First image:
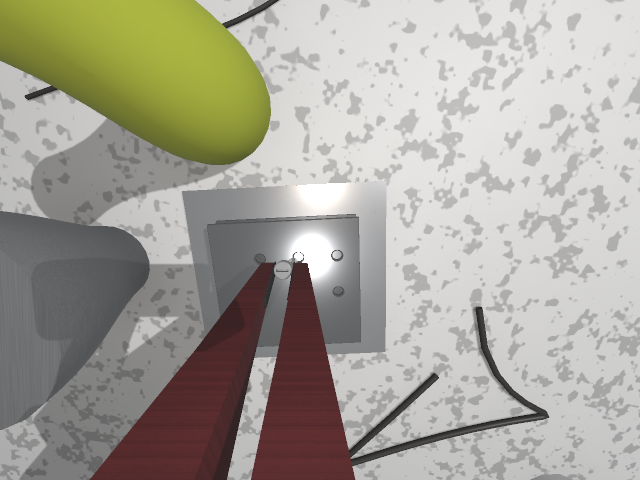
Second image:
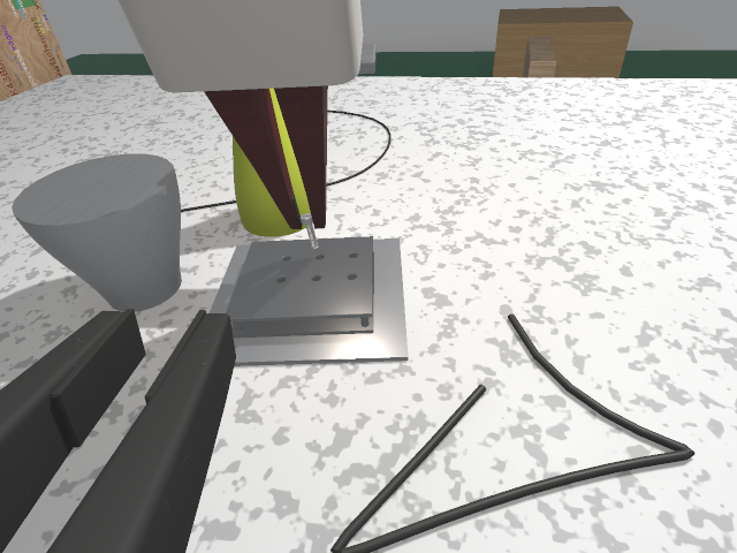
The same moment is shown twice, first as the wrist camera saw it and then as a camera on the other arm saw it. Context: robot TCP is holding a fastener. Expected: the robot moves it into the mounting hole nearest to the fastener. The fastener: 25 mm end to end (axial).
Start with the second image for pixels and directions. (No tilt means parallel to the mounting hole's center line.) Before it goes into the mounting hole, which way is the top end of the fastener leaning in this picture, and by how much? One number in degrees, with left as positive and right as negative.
5°
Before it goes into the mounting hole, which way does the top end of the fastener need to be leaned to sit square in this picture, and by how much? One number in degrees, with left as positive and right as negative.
-5°
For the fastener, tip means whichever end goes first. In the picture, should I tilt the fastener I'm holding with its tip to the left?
Yes
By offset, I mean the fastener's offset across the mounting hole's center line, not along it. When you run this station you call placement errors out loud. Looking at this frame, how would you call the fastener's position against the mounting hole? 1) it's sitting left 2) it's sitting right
1
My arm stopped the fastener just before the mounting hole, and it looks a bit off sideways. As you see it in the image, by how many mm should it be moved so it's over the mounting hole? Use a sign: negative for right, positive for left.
-2.1 mm
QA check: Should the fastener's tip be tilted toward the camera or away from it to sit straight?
The tip should be tilted 8° away from the camera.
